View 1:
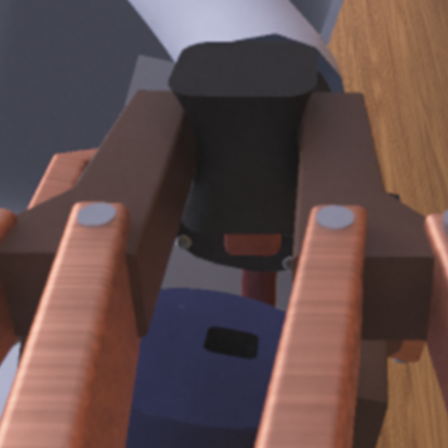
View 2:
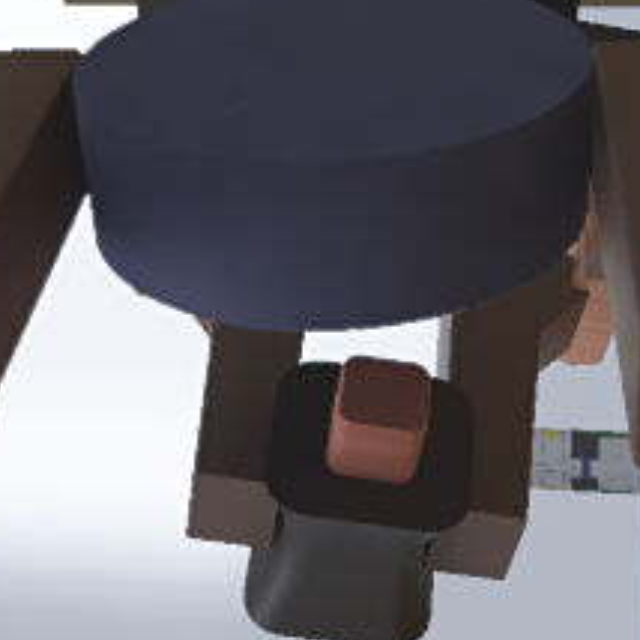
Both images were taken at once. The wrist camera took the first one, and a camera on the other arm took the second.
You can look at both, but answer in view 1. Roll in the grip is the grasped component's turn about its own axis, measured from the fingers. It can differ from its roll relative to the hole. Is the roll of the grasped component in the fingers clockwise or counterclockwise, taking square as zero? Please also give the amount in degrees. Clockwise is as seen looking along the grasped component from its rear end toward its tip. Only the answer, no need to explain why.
0.0 degrees
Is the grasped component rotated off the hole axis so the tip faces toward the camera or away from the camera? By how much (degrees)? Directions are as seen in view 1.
away, 17.0 degrees
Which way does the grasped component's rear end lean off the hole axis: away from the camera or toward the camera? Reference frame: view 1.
toward
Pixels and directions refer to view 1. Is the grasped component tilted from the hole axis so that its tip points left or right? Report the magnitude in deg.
right, 11.8 degrees
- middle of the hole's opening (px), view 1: (232, 342)
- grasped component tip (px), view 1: (254, 239)
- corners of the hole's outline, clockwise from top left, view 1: (209, 324), (259, 334), (256, 360), (202, 350)
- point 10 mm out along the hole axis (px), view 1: (242, 294)
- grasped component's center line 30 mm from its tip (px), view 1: (247, 89)
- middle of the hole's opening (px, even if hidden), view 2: (375, 217)
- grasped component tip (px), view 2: (385, 392)
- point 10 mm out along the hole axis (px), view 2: (379, 305)
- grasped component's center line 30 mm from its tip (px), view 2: (347, 545)
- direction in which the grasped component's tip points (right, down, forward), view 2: [0.19, -0.74, -0.65]
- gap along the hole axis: 2.20 cm
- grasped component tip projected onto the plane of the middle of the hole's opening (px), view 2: (376, 207)
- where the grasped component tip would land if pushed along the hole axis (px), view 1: (231, 347)
